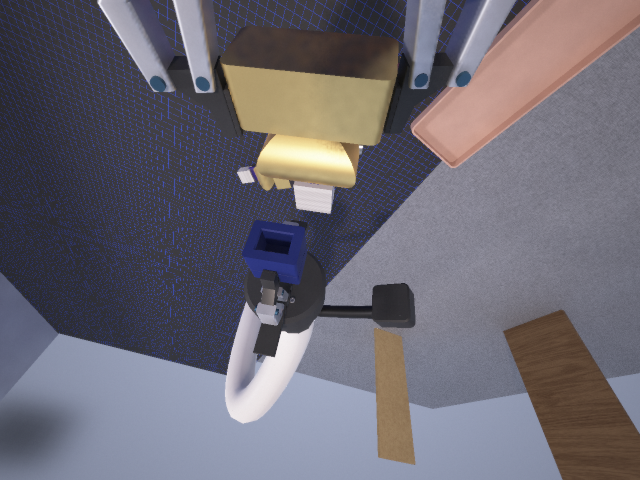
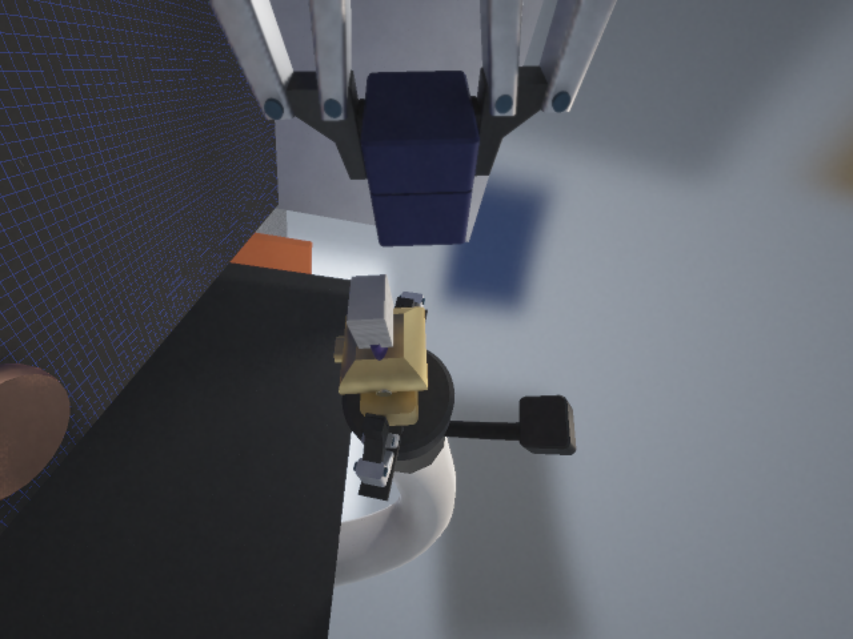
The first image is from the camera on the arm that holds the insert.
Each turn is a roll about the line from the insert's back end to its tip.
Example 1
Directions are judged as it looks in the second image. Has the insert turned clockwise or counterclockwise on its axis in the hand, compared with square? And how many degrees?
12° counterclockwise

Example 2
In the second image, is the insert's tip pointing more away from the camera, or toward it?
Toward

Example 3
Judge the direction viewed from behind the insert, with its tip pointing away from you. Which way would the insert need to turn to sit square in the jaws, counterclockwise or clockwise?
Counterclockwise
